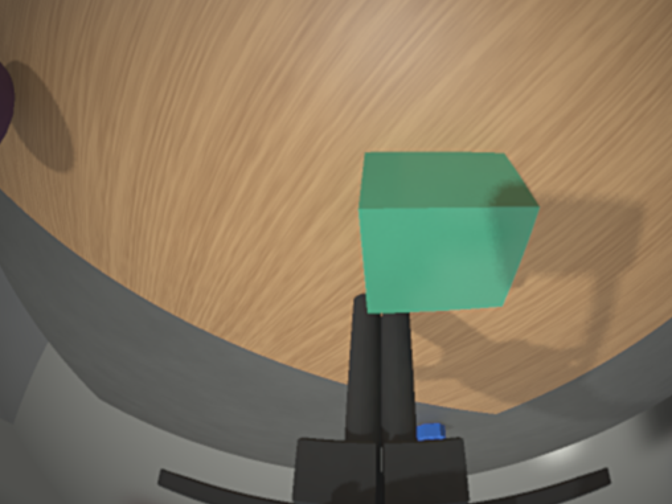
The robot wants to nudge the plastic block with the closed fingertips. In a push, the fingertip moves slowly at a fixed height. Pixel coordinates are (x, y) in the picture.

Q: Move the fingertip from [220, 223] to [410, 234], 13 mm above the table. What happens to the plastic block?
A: It slides along with almost no turn.
